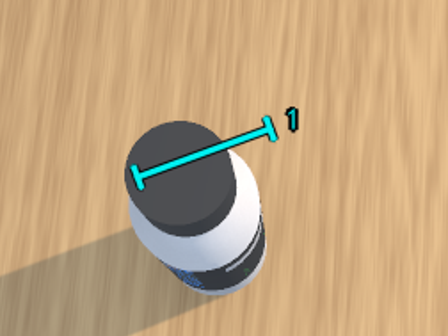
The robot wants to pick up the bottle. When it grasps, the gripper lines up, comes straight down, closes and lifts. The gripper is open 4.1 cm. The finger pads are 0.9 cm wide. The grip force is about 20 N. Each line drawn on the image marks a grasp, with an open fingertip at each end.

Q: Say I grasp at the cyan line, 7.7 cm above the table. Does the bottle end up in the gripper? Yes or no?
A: No
